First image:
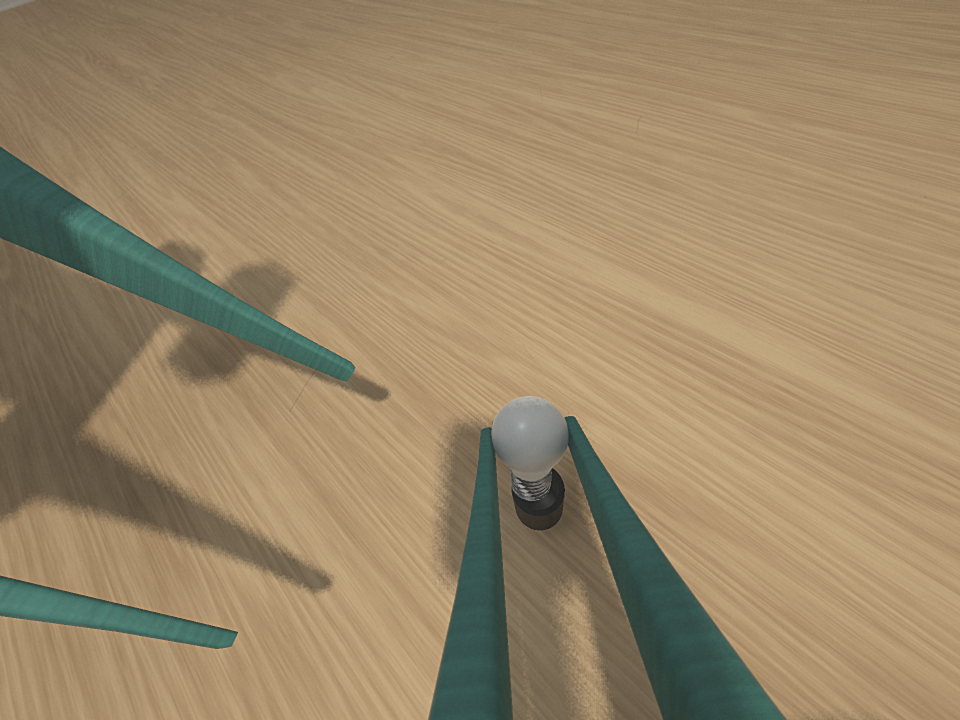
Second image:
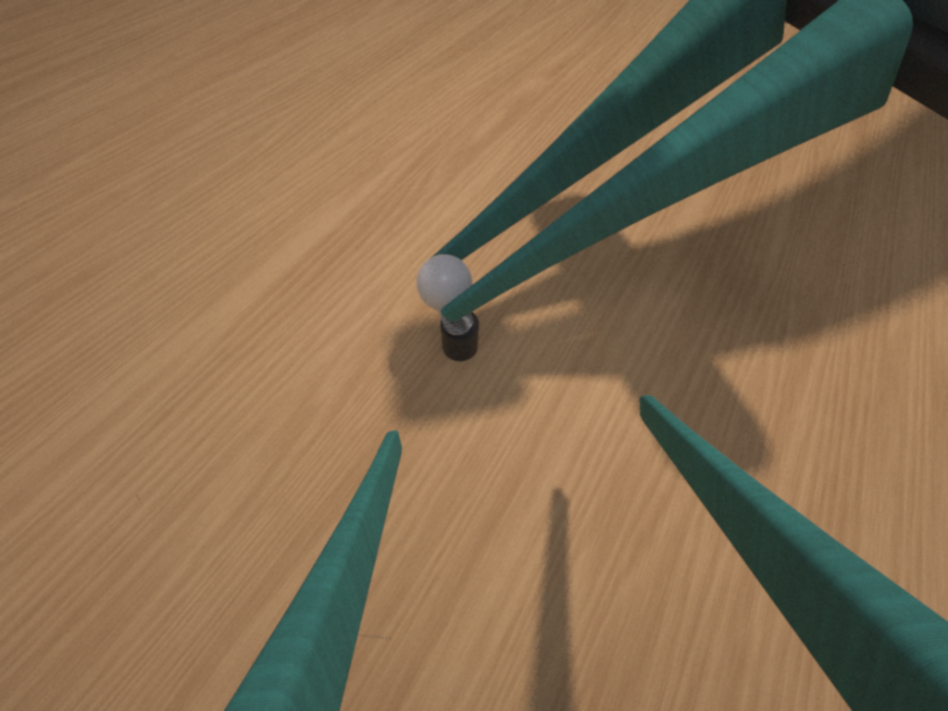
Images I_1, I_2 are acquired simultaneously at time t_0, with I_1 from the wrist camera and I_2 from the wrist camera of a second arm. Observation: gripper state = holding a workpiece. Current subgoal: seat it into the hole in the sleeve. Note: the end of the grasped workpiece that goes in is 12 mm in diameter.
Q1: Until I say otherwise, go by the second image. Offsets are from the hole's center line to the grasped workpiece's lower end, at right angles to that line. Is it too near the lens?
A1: Yes

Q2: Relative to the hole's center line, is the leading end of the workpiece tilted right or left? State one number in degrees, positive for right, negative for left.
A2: 11

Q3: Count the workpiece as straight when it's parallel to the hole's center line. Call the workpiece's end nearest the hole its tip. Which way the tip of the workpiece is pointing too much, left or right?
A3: It points too much to the right.

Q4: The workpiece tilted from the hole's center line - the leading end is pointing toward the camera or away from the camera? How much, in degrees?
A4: 0°
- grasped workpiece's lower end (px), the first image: (531, 483)
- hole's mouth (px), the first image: (537, 488)
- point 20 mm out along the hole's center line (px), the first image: (536, 464)
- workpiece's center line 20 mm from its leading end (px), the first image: (530, 445)
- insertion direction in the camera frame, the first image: [0.13, 0.57, 0.81]
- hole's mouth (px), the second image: (459, 323)
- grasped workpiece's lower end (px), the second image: (458, 323)
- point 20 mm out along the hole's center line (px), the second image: (458, 291)
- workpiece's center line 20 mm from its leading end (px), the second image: (447, 291)
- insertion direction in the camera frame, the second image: [-0.01, 0.52, 0.85]
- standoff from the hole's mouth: 2.9 mm
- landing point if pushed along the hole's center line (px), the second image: (458, 327)
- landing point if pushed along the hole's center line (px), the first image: (531, 486)
